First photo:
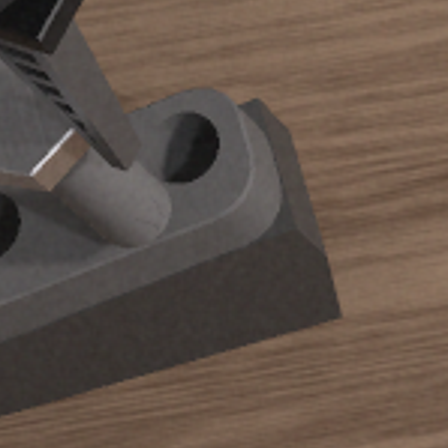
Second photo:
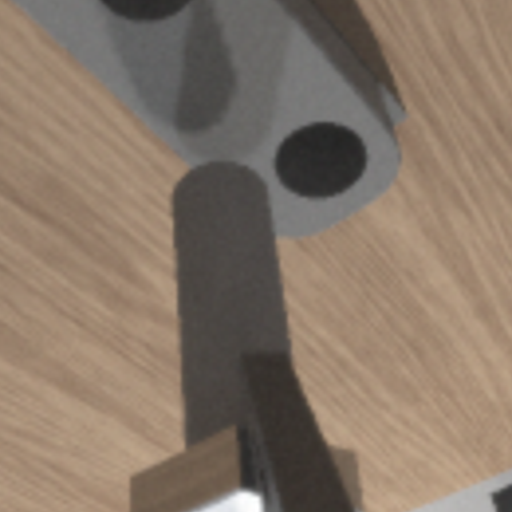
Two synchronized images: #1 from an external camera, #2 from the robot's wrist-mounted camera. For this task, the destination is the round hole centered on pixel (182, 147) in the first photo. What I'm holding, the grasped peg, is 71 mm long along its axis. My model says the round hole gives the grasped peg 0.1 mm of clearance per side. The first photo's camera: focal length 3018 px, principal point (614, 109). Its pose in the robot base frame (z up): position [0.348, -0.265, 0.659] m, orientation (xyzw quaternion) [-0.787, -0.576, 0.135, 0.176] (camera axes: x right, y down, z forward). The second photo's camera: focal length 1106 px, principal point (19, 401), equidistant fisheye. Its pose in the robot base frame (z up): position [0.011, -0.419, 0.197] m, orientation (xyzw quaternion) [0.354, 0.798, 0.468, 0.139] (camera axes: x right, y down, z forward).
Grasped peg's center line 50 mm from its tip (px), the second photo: (242, 428)
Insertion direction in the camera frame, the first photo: [0.23, 0.36, 0.91]
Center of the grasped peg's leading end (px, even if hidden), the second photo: (219, 191)
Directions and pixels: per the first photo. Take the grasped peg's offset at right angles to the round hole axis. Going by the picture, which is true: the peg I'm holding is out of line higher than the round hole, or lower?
lower
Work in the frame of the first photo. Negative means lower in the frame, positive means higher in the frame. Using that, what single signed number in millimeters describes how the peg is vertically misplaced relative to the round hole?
-17.4 mm
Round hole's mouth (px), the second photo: (320, 161)
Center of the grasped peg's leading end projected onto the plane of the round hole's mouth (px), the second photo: (215, 164)
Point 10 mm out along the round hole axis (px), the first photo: (165, 131)
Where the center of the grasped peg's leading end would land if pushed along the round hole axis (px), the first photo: (150, 226)
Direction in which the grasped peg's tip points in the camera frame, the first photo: [0.19, 0.34, 0.92]
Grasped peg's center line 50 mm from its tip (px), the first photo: (51, 136)
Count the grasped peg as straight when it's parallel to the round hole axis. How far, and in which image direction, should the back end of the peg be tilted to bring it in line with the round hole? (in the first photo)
3° to the left
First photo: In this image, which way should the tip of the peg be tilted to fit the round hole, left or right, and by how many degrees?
Right, 3 degrees
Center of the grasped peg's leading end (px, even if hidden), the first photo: (136, 214)
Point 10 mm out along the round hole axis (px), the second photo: (329, 196)
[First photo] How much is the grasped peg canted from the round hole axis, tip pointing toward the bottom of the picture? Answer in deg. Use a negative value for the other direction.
-1
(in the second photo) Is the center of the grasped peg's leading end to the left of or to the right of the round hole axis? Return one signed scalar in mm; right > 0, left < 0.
-18.2
